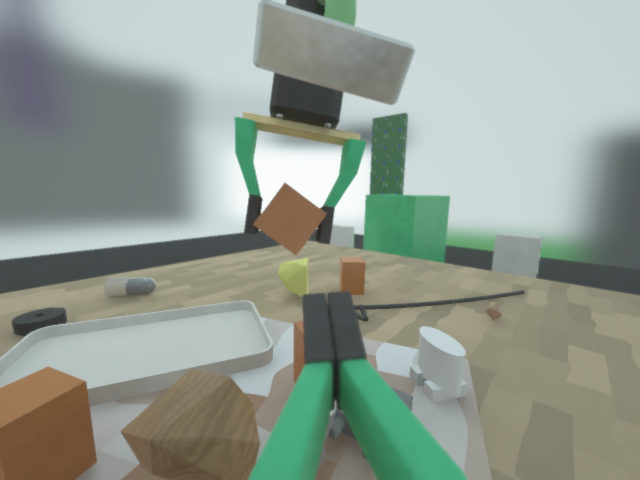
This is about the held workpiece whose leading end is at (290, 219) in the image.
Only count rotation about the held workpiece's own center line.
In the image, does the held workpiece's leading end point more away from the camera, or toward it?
Toward
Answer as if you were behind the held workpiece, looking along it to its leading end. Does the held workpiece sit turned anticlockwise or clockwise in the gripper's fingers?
Anticlockwise
